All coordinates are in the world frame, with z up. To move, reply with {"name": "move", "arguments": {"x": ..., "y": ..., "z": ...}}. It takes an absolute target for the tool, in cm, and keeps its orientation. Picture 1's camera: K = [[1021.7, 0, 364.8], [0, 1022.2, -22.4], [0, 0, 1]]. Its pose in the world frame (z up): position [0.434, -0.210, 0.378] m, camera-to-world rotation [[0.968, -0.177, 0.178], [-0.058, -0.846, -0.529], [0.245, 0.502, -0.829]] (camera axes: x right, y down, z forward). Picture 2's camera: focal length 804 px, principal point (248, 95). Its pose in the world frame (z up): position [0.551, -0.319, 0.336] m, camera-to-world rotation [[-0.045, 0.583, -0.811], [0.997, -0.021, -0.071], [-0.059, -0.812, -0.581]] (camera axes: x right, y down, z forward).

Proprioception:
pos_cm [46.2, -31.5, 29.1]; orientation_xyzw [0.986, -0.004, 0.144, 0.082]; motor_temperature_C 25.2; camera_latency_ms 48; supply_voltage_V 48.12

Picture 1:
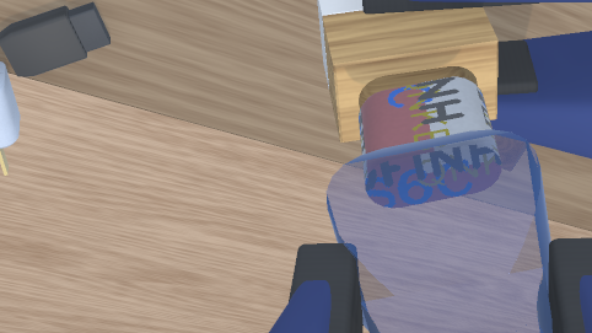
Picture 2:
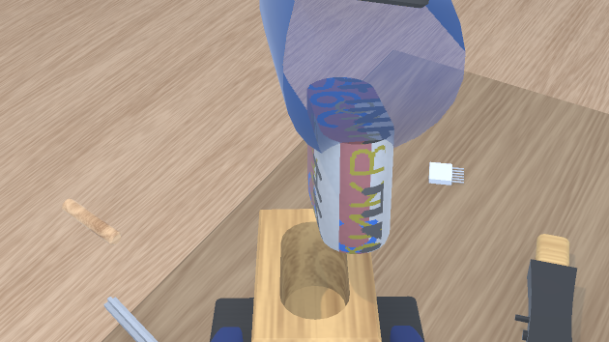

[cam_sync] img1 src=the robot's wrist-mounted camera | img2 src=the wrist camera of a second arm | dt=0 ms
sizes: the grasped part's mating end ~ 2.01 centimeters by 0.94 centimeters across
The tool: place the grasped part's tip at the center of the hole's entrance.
{"name": "move", "arguments": {"x": 46.4, "y": -32.0, "z": 28.2}}
